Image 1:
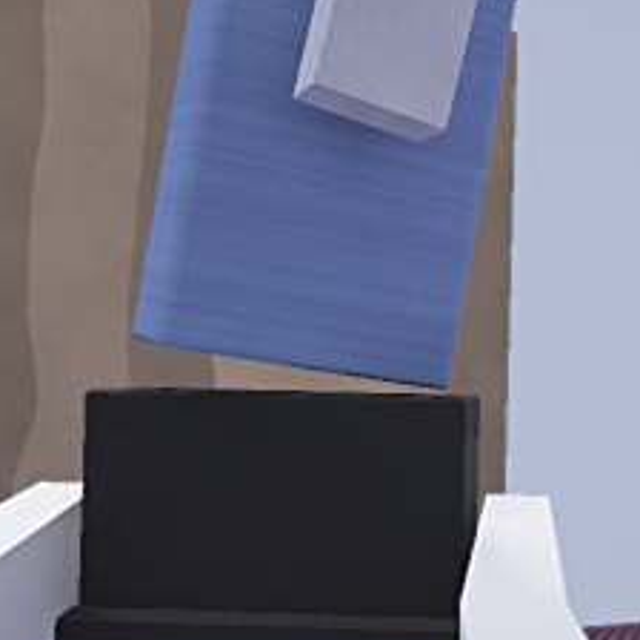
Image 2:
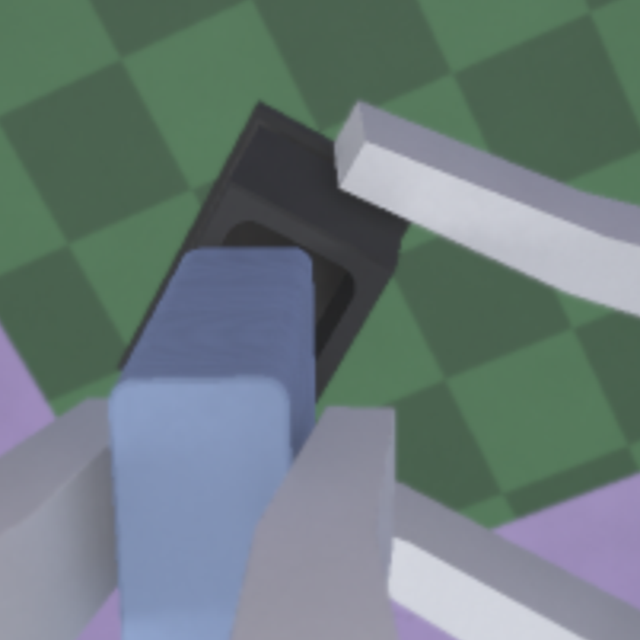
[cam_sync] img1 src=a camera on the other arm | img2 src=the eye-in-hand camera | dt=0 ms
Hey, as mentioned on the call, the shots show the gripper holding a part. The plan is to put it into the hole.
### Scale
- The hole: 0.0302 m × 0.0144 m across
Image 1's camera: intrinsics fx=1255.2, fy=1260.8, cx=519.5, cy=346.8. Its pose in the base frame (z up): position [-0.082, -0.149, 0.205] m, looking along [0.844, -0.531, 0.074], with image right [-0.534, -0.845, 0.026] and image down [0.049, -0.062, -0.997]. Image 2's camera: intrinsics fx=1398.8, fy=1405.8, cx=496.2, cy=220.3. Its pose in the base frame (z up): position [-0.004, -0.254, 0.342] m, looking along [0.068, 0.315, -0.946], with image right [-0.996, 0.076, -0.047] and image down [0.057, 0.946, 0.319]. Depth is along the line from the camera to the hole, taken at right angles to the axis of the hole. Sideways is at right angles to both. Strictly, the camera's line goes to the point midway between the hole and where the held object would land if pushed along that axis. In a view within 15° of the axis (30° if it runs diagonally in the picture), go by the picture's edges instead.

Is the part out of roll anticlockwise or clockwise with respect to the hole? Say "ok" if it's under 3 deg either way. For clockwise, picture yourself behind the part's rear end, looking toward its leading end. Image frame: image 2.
anticlockwise
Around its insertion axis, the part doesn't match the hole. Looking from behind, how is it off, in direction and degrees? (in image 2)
Counter-clockwise by 29°
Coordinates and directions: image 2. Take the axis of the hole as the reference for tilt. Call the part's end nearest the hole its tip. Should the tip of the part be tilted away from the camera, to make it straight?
No
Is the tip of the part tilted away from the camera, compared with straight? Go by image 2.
Yes
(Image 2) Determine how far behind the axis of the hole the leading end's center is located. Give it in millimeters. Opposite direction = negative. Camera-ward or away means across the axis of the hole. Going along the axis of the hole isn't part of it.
0.3
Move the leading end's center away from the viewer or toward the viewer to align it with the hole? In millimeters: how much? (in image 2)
0.3 mm toward
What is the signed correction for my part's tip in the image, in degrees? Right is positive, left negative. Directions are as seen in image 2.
2°
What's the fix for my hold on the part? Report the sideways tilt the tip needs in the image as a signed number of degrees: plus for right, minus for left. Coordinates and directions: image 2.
2°
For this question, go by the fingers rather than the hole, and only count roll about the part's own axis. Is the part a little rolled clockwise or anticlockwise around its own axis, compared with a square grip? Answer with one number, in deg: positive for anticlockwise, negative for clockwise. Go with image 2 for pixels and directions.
1
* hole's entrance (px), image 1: (296, 392)
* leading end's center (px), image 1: (292, 364)
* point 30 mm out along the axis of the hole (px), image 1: (305, 88)
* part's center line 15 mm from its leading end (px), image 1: (319, 210)
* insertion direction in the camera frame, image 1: [-0.02, 1.00, -0.02]
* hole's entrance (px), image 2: (236, 362)
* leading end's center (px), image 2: (250, 384)
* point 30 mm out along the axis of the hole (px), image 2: (173, 519)
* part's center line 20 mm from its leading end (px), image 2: (231, 460)
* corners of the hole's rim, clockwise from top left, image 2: (238, 212), (364, 278), (234, 501), (114, 442)
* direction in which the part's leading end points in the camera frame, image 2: [-0.08, -0.22, 0.97]
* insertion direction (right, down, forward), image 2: [0.00, -0.34, 0.94]
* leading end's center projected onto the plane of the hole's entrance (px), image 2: (255, 372)
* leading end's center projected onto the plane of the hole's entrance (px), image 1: (291, 392)
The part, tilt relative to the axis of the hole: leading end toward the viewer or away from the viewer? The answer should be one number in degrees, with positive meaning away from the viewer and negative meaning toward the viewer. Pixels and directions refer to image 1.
3
